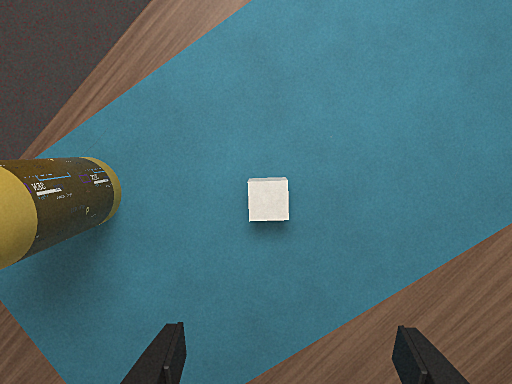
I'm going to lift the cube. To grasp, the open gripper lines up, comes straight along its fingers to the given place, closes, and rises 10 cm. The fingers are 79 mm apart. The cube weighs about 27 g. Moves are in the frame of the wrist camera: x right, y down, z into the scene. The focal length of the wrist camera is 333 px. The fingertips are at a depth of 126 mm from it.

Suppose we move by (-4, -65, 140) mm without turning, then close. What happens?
It's held firmly, and lifts cleanly.

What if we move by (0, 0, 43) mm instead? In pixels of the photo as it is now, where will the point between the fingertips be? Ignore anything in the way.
(280, 302)

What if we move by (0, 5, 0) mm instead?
(289, 353)

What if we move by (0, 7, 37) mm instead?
(281, 321)

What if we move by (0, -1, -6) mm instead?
(290, 345)

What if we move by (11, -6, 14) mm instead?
(311, 310)

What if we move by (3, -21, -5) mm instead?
(297, 288)
